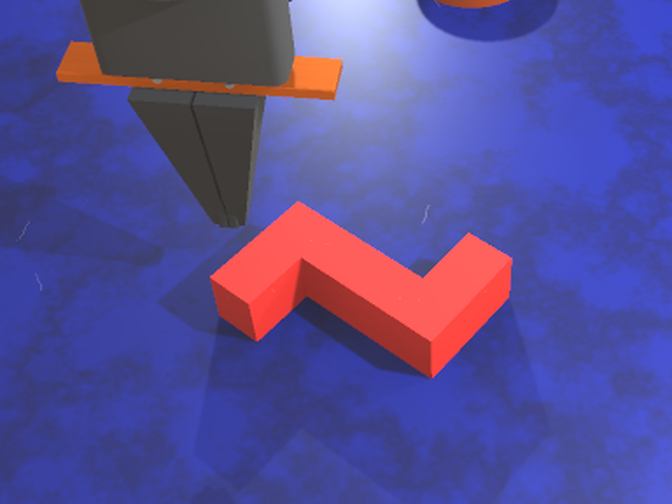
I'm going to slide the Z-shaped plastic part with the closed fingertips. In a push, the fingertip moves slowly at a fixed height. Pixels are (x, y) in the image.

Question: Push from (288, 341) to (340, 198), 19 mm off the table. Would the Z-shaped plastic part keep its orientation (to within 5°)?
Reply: No.
